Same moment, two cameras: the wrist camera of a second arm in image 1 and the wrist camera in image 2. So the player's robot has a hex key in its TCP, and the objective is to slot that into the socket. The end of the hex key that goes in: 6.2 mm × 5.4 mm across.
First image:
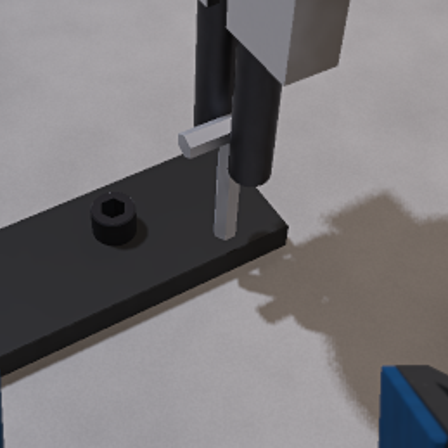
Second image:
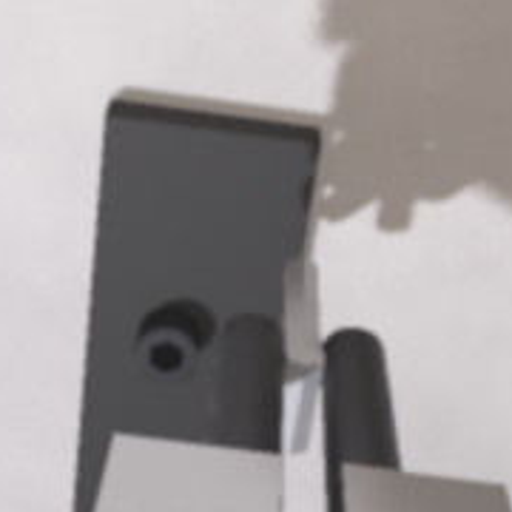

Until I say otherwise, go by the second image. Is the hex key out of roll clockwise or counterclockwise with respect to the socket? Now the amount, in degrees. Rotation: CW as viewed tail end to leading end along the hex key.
0°
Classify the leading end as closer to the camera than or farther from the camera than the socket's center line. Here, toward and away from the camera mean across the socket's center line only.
closer
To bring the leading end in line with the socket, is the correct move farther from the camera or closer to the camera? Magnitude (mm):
farther, 19 mm
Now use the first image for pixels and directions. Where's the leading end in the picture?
(224, 232)
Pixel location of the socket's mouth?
(112, 208)
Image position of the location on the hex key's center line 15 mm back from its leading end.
(227, 191)
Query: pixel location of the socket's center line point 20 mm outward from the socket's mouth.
(108, 153)
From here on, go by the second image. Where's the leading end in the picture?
(301, 270)
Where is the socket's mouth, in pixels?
(166, 357)
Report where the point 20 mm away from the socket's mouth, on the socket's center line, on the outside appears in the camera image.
(157, 419)
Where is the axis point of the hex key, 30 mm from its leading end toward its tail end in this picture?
(302, 355)
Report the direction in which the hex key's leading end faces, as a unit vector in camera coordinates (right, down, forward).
[0.01, -0.44, 0.90]
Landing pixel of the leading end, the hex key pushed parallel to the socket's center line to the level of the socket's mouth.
(301, 269)
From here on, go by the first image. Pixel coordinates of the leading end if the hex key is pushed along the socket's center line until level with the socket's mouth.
(224, 232)
